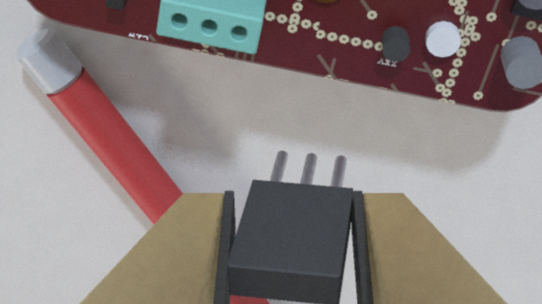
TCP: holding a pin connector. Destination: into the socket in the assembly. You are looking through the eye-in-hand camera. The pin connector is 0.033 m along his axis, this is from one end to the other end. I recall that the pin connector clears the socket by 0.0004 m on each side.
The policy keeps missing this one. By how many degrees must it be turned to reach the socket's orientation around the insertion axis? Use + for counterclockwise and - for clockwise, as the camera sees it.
-12°
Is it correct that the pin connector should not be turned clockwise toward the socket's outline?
No
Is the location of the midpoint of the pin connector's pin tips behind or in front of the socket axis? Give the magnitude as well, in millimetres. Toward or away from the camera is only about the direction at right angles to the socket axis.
behind, 18.1 mm
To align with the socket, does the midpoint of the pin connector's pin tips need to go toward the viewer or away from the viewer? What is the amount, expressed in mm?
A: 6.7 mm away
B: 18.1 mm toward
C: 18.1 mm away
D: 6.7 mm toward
B
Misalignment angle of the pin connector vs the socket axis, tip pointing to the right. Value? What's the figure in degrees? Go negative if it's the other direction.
6
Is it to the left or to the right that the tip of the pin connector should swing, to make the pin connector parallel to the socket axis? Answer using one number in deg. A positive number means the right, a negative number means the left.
-6
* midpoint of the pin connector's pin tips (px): (311, 157)
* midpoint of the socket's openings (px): (209, 27)
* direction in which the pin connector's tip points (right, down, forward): [0.14, -0.55, 0.82]
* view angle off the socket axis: 29°
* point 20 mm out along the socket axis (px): (193, 90)
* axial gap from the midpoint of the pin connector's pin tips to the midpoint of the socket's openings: 7.8 mm
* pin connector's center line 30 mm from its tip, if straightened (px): (306, 278)
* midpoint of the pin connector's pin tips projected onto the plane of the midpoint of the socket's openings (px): (312, 132)
